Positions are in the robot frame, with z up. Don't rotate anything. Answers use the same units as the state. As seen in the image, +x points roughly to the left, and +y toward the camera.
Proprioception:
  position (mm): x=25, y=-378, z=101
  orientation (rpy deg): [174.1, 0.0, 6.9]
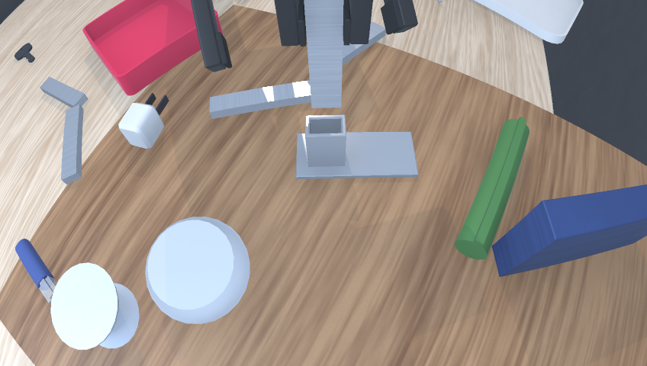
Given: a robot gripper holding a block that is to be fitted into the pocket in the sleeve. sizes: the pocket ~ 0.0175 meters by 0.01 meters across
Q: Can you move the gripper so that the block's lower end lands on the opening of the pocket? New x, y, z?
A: x=26, y=-377, z=83
